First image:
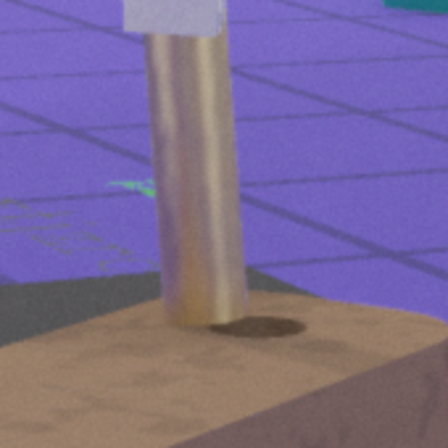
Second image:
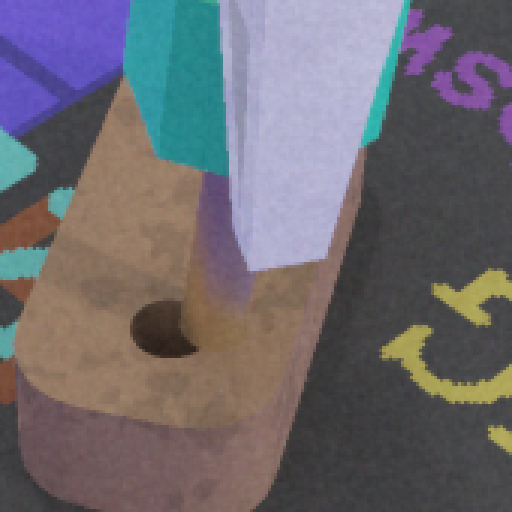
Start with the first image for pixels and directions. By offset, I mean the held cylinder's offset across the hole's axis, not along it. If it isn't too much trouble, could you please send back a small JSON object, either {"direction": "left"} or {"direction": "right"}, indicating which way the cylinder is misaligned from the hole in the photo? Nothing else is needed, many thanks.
{"direction": "left"}
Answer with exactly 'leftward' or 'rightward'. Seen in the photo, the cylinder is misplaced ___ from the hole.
leftward
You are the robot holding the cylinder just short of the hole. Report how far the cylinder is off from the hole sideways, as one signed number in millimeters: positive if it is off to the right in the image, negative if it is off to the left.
-3.1 mm
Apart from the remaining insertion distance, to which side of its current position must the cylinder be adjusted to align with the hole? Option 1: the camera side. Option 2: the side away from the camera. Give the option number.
1
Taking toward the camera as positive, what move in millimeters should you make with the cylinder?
1.1 mm
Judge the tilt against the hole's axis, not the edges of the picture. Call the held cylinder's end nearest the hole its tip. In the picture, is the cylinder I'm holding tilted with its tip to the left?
No
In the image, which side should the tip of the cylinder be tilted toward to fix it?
Left
